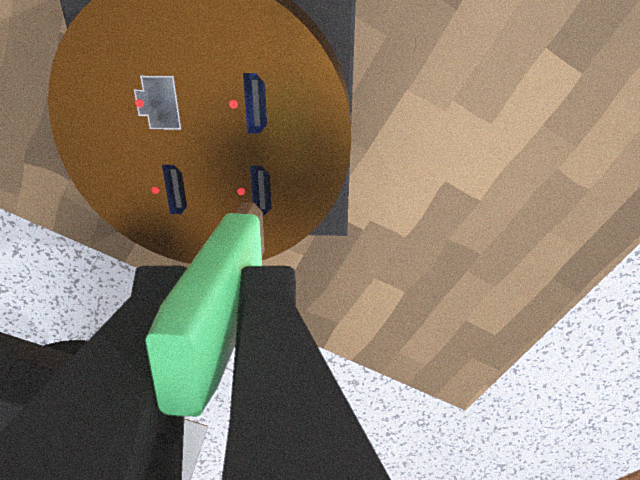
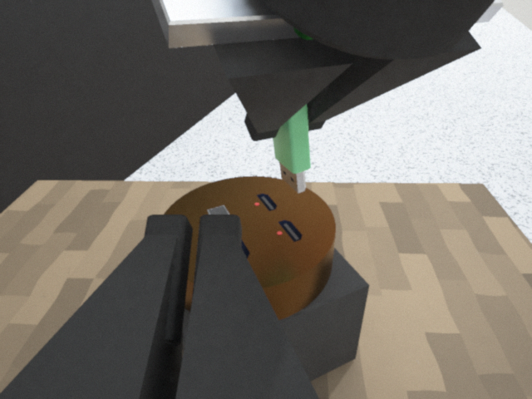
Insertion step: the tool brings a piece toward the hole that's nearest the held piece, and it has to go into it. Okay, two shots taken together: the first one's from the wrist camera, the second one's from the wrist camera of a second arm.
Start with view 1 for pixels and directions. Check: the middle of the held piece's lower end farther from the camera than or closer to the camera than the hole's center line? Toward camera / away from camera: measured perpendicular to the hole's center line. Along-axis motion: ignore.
closer

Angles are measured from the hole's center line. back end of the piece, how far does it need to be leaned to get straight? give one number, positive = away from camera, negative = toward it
+2.0°

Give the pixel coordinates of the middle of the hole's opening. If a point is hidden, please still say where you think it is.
(261, 191)

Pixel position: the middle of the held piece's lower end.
(254, 230)

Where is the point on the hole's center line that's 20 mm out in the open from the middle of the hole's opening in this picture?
(249, 227)

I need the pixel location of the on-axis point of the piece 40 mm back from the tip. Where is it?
(194, 340)

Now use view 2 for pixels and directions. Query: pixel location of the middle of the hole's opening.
(291, 229)

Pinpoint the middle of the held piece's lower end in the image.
(294, 183)

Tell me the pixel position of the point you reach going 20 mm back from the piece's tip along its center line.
(289, 136)

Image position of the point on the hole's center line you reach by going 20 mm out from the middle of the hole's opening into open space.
(291, 190)

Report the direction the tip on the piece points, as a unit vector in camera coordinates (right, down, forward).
[0.12, 0.83, 0.54]

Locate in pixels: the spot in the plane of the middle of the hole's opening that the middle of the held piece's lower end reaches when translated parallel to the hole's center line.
(293, 228)

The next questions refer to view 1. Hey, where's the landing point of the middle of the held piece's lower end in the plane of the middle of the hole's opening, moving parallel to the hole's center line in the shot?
(266, 190)
